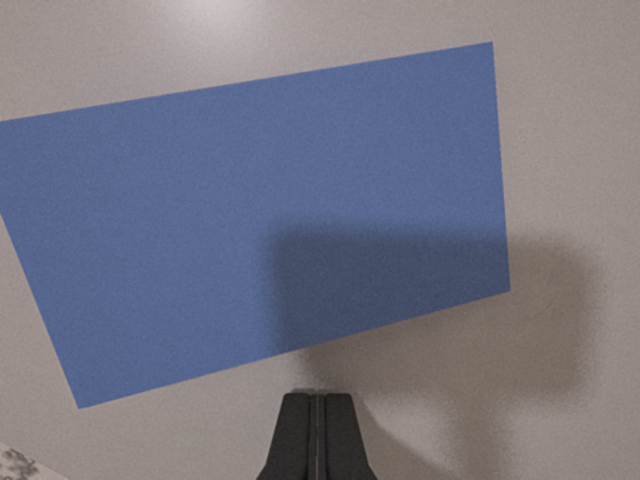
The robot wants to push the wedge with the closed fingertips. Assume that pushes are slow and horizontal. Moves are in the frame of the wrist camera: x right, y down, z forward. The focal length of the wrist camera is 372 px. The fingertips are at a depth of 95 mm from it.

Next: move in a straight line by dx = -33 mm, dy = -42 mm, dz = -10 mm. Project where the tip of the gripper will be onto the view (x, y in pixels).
(173, 254)

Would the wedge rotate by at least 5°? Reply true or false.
true
